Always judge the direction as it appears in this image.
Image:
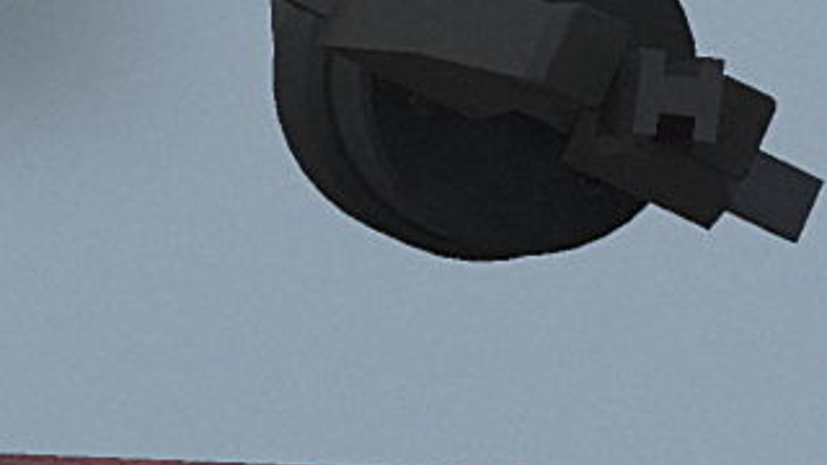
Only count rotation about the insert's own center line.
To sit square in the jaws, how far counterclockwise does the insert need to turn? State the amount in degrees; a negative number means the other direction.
-18
